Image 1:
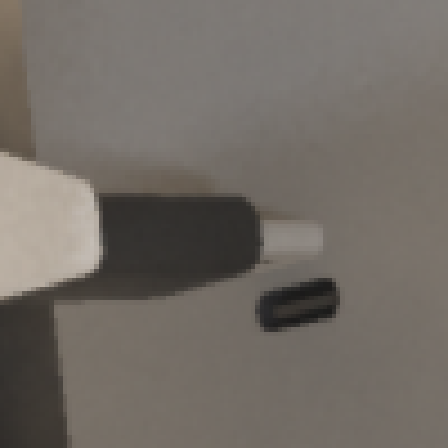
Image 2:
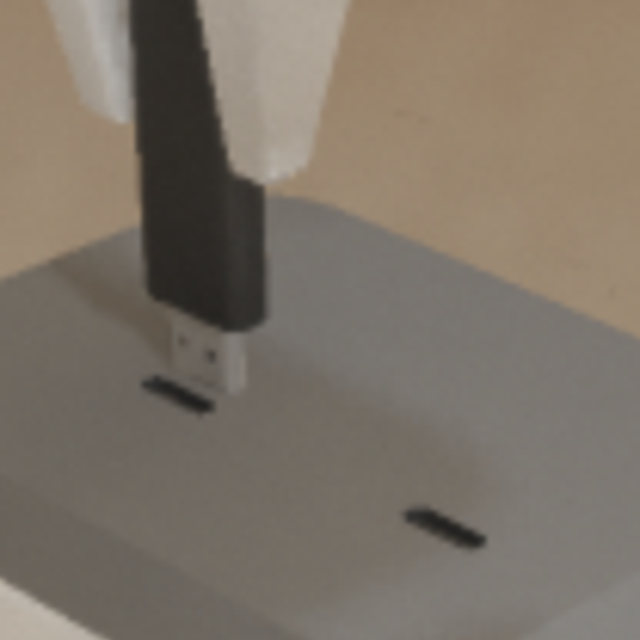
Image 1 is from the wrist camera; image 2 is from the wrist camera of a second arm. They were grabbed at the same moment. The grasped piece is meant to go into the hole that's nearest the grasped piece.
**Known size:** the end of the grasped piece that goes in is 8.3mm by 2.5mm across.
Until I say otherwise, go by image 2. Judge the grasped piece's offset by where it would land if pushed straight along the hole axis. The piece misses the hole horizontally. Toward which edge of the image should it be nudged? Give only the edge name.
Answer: left
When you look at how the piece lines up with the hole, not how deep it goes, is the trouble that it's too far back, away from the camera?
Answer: Yes
